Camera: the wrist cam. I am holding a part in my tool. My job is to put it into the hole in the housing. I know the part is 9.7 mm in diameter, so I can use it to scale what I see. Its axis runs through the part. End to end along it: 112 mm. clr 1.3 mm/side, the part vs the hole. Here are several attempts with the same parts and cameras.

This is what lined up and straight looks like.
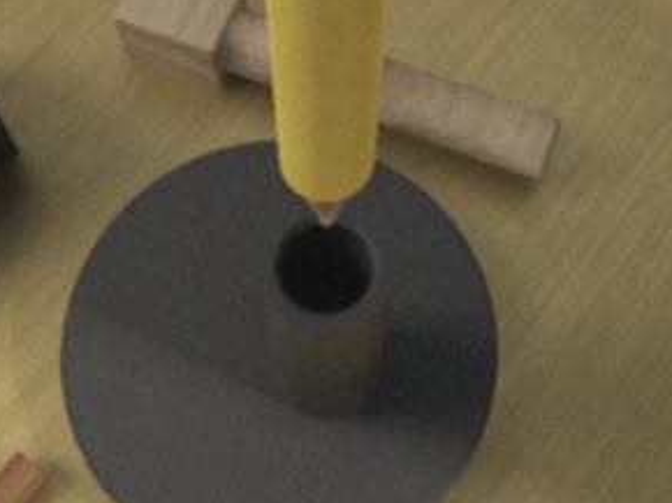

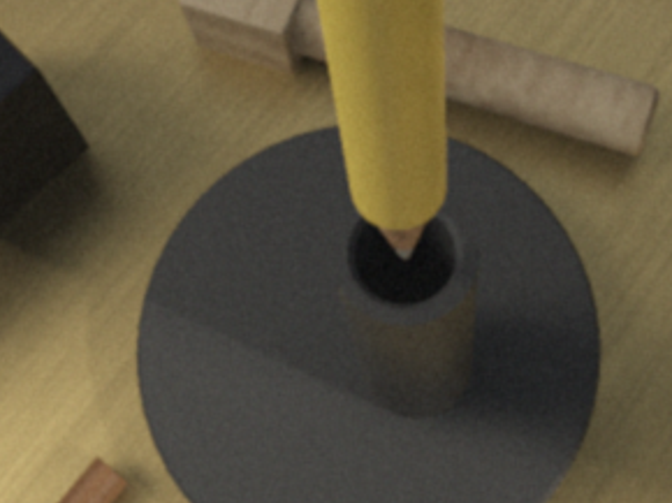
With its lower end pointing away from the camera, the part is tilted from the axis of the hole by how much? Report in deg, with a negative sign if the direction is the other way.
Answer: -3
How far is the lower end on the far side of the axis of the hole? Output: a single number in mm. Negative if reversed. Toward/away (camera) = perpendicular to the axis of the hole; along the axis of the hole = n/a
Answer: -1.5
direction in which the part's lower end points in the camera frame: [0.09, 0.51, 0.85]

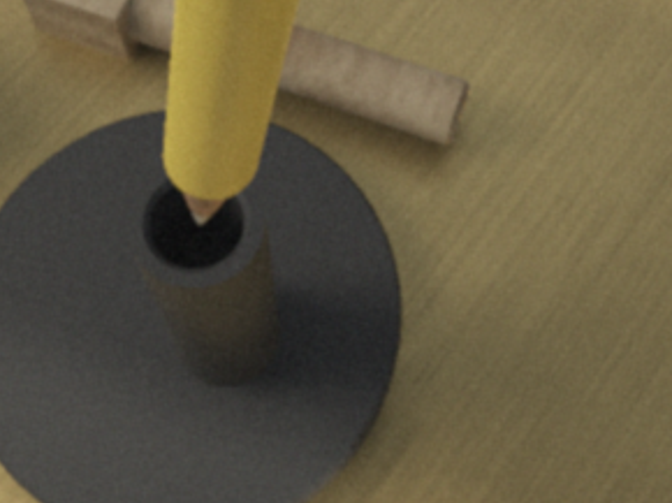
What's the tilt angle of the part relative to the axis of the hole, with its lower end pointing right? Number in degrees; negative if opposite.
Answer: -8
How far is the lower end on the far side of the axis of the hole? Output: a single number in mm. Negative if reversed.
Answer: -4.7
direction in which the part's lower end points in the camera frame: [-0.15, 0.47, 0.87]

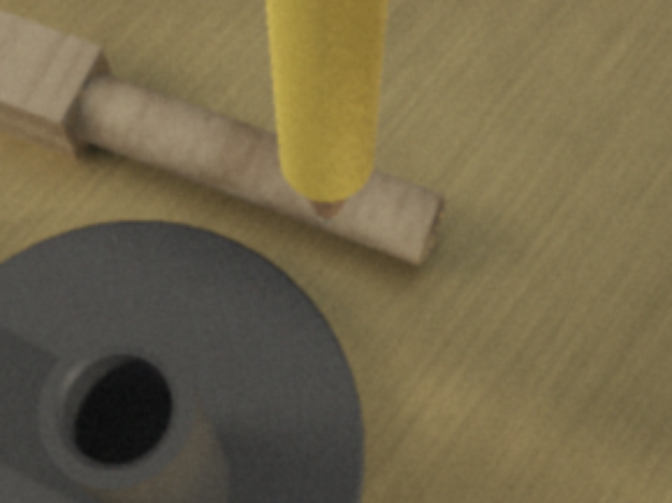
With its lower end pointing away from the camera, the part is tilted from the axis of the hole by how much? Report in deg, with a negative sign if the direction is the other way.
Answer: 0
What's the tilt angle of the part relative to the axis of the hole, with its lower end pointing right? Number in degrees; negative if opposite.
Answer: 0
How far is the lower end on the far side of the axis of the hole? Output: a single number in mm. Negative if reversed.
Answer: +12.9
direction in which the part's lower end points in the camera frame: [0.00, 0.47, 0.88]

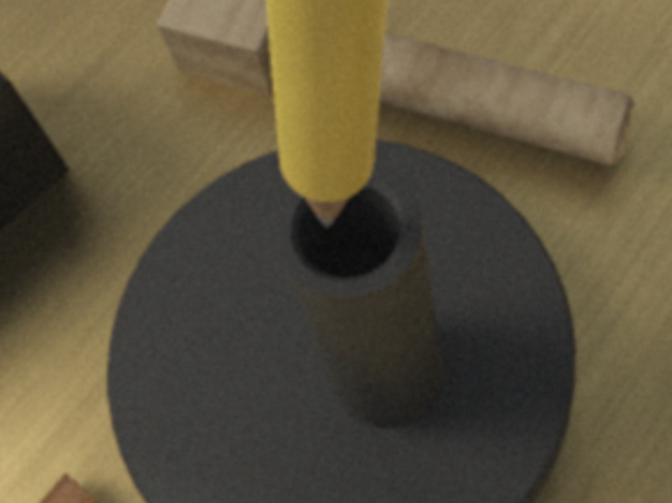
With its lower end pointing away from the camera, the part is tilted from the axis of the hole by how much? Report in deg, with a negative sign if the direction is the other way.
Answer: +6
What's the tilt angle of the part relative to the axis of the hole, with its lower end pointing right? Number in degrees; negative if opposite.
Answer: -6
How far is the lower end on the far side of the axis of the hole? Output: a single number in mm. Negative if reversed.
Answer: +0.7
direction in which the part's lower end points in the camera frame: [0.00, 0.47, 0.88]

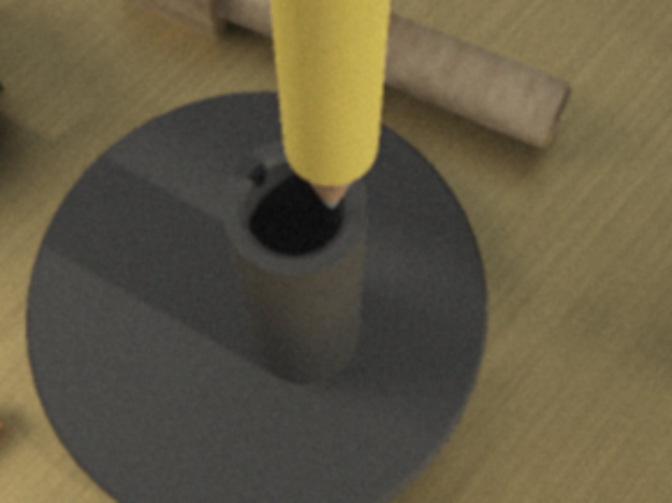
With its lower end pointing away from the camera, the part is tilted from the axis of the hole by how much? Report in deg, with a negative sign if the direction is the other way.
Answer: +2
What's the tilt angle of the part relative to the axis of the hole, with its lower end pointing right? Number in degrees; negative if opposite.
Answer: 0
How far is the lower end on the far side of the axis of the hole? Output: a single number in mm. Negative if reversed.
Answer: -0.8
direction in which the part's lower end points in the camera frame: [0.01, 0.45, 0.89]

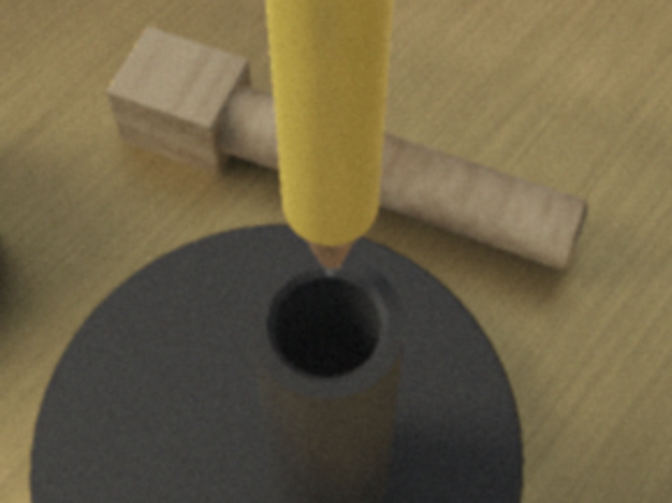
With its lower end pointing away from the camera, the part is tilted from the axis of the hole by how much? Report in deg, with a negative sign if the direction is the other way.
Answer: +4
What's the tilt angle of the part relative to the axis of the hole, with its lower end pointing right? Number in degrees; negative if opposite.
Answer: 0
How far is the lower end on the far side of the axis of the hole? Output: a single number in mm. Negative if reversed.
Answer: +5.5
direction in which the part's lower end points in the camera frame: [0.00, 0.53, 0.85]

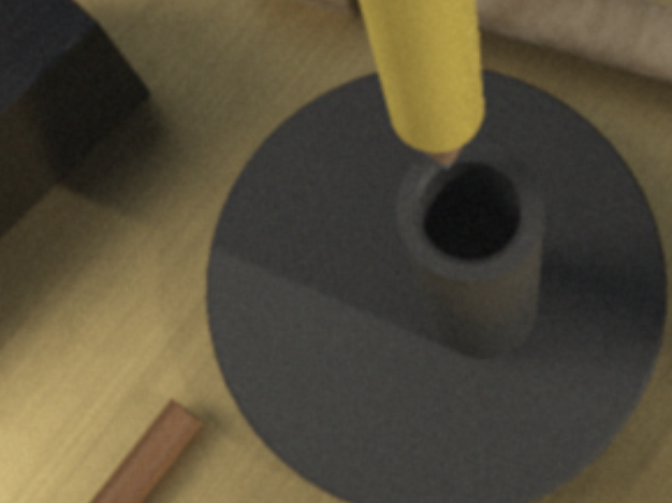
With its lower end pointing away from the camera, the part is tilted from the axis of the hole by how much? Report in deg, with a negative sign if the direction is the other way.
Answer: 0
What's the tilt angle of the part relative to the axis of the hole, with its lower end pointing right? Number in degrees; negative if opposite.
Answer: 0
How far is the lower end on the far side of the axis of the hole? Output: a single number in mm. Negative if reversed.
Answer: +5.0
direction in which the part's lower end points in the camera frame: [0.15, 0.39, 0.91]
